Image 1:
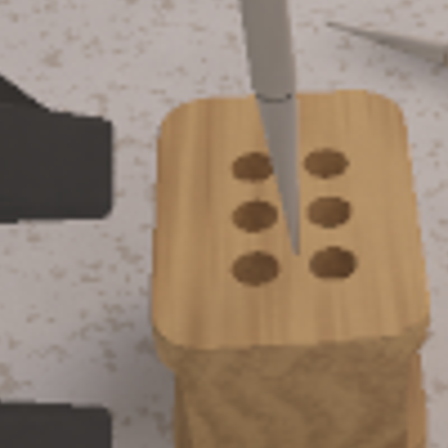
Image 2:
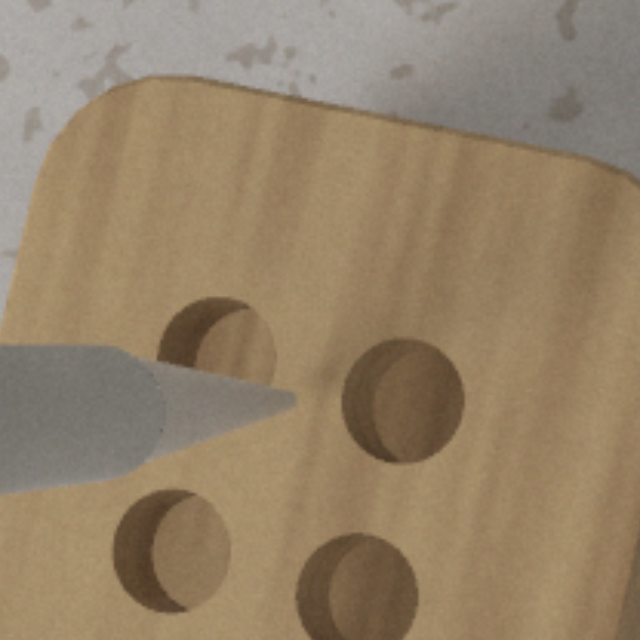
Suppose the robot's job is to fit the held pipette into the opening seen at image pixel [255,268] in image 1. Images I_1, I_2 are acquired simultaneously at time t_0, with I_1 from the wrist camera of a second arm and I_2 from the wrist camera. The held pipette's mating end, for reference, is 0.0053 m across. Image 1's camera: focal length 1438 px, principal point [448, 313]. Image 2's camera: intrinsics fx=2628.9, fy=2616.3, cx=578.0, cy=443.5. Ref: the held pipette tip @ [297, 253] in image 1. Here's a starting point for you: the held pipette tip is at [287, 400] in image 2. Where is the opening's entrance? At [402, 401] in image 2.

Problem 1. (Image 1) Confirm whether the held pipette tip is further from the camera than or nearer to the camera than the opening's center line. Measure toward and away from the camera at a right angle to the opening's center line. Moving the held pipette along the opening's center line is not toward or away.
further
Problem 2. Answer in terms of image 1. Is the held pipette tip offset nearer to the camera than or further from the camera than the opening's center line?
further
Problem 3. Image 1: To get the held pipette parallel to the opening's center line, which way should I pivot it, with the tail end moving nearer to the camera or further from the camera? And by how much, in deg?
nearer, 5 degrees
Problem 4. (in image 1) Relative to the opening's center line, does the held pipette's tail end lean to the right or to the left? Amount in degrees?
left, 2 degrees
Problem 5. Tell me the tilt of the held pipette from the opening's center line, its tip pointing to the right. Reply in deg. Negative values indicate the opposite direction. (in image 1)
+2
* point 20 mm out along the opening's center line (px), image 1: [243, 158]
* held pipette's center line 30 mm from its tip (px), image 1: [272, 68]
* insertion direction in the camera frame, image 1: [-0.02, 0.69, 0.73]
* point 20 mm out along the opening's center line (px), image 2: [283, 369]
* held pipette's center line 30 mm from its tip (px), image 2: [77, 414]
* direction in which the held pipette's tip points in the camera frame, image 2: [0.18, -0.04, 0.98]
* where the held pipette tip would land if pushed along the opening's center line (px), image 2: [294, 402]
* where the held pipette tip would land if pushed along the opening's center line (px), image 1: [297, 259]
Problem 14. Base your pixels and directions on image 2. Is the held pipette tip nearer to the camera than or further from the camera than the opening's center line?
further
